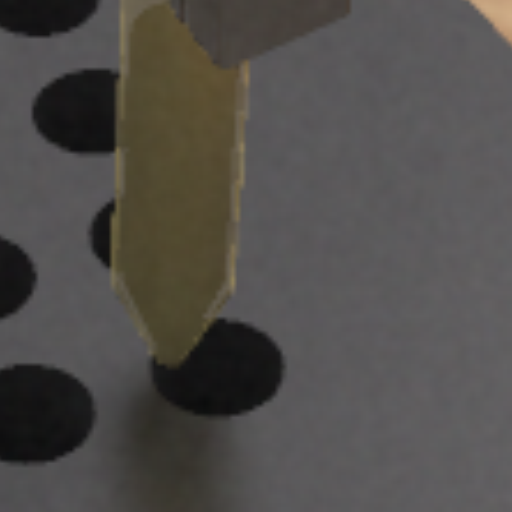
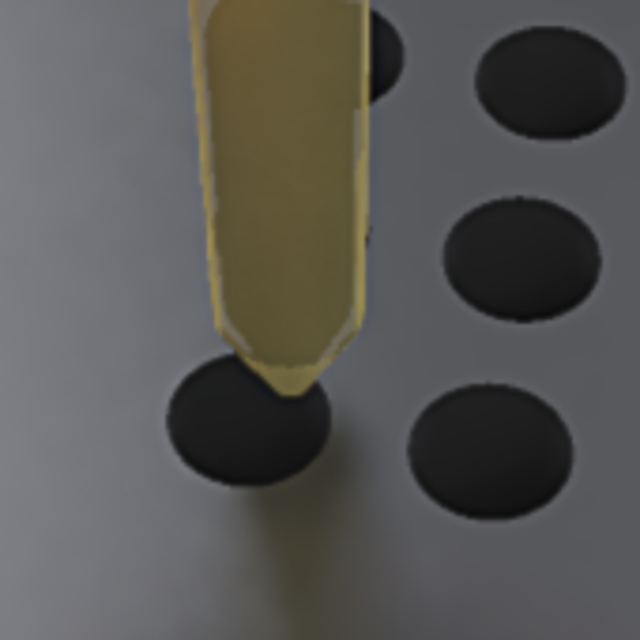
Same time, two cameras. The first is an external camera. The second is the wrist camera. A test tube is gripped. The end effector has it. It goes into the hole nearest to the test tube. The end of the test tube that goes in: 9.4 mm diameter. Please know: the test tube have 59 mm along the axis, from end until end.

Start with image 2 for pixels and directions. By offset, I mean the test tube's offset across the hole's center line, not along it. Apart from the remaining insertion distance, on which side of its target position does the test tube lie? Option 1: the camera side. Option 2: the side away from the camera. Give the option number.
2

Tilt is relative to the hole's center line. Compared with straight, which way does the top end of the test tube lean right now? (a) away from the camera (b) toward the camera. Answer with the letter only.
b

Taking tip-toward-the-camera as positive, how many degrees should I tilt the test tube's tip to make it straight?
2.1 degrees

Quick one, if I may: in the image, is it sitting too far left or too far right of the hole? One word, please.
right
